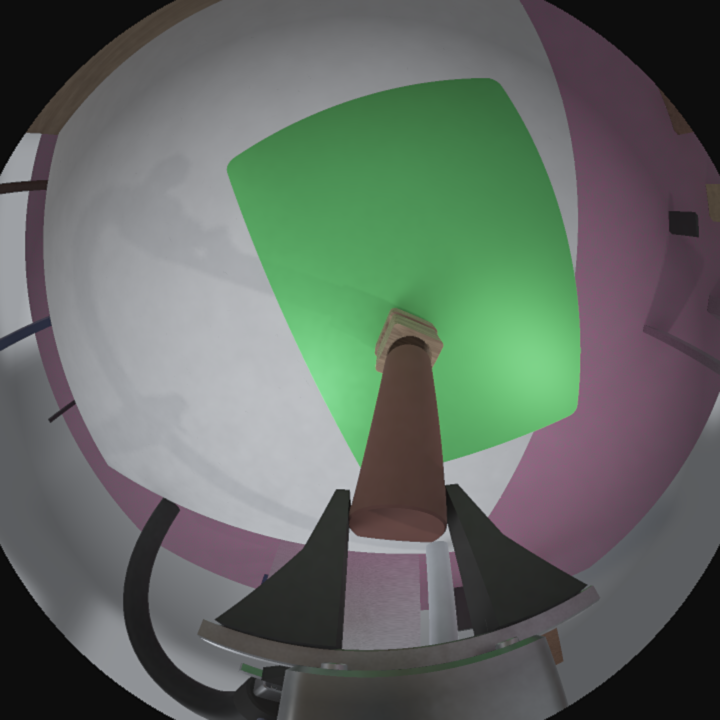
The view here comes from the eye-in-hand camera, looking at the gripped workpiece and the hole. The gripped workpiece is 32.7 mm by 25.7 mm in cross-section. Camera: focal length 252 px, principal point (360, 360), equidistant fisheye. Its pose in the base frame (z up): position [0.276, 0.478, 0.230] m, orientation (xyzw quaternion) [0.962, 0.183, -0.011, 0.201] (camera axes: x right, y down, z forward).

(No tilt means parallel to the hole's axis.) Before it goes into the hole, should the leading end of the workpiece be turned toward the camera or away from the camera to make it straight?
away
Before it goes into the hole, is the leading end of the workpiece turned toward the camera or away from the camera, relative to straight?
toward
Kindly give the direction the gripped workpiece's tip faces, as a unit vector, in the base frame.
[0.06, 0.09, -0.99]
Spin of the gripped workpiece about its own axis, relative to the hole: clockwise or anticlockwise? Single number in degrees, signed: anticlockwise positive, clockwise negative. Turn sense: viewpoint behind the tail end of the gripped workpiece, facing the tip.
22
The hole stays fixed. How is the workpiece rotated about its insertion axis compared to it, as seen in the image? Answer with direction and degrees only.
counterclockwise 22 degrees
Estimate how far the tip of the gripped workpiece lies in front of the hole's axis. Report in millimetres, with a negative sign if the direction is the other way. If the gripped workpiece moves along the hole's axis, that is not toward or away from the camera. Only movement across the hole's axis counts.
1.0
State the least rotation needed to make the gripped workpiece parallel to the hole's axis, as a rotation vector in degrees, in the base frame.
[-5, 4, 0]
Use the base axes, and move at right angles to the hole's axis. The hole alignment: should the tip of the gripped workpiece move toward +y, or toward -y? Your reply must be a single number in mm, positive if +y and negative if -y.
0.6
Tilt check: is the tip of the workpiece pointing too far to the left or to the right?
right
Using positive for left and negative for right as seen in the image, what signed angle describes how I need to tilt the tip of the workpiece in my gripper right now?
6°
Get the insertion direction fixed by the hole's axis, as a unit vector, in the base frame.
[0.00, 0.00, -1.00]
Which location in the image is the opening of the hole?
(409, 357)
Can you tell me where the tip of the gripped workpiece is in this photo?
(408, 365)
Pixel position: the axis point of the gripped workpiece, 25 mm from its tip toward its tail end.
(407, 384)
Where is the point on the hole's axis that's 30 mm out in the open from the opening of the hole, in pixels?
(413, 374)
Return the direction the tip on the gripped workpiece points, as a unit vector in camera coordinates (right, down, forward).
[0.18, -0.43, 0.88]
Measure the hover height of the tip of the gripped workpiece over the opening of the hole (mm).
17.7 mm
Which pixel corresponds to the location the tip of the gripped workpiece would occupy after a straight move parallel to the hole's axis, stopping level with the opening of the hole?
(406, 356)
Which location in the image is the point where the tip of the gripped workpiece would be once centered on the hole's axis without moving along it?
(411, 366)
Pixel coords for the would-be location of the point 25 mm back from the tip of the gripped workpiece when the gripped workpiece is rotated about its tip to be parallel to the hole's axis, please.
(411, 382)
